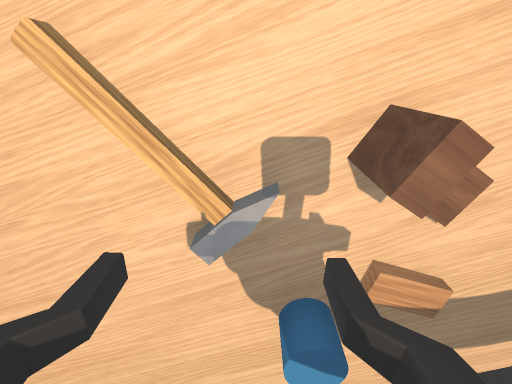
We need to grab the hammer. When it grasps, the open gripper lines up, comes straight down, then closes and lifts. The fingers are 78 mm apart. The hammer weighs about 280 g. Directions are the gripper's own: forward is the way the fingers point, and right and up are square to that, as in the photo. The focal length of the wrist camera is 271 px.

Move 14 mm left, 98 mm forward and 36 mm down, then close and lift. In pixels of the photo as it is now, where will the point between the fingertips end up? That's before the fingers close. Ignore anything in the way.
(221, 222)

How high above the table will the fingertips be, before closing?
19 mm

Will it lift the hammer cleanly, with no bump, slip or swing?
Yes

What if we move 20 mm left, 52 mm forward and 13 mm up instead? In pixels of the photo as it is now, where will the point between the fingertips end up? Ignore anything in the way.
(199, 186)

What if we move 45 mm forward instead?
(234, 214)

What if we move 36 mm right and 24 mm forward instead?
(305, 237)

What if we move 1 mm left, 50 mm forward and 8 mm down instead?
(233, 222)

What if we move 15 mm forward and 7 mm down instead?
(229, 260)

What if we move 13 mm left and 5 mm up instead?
(191, 257)
